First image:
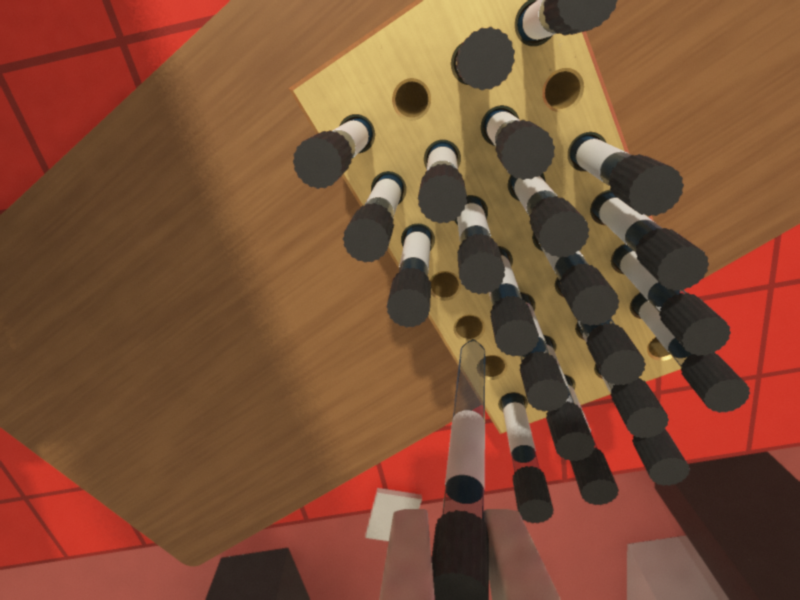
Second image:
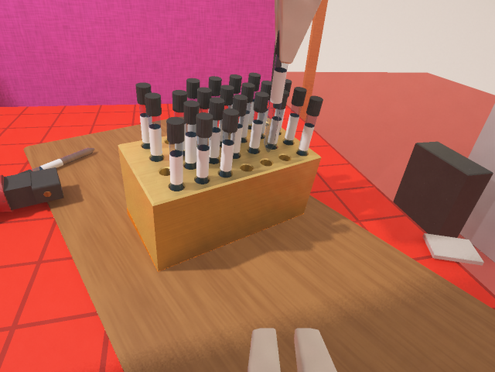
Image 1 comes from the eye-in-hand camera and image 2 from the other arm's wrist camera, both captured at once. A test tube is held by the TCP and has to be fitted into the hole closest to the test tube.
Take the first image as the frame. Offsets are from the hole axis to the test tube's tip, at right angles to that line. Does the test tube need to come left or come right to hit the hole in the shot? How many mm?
Left, 1 mm
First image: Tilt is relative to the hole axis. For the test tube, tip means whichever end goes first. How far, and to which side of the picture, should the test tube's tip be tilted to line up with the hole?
4.8° to the left
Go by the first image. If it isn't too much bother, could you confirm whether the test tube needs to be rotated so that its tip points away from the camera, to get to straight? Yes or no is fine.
No
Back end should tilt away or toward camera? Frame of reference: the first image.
away
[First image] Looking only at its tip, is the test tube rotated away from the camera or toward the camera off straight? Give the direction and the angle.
Away from the camera, 3.4°
